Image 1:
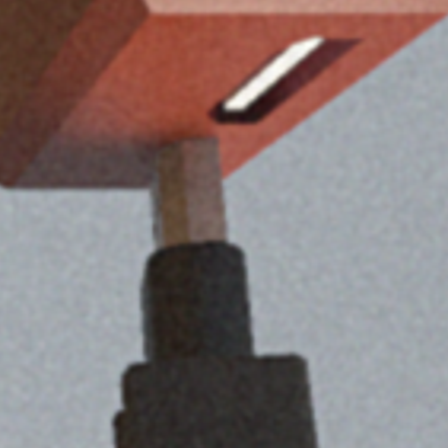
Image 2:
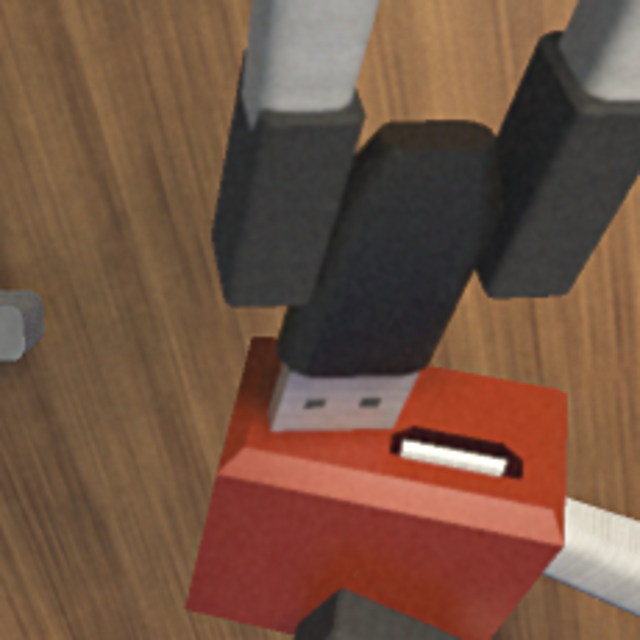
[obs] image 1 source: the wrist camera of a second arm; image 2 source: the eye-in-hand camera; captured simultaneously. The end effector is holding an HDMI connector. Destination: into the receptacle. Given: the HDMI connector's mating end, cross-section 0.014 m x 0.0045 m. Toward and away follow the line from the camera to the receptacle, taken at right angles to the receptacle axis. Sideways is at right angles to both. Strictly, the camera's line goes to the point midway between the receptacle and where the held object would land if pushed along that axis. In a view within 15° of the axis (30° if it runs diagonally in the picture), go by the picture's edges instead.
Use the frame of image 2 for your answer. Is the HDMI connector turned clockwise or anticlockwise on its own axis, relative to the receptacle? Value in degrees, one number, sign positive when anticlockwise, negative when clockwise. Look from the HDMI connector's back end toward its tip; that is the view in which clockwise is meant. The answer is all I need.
19
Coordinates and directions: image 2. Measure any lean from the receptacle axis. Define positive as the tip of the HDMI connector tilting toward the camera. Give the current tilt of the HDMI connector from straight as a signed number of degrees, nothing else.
2
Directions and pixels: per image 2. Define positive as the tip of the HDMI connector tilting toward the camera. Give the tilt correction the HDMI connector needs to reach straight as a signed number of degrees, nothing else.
-2
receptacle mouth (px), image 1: (271, 85)
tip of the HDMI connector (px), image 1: (180, 169)
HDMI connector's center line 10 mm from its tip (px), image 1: (189, 280)
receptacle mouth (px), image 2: (456, 450)
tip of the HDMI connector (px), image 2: (327, 417)
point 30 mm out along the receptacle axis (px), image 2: (590, 207)
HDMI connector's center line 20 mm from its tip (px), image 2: (386, 264)
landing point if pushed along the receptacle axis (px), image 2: (325, 422)
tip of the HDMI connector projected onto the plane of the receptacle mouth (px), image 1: (179, 159)
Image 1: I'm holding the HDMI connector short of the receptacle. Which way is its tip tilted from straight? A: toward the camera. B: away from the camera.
B
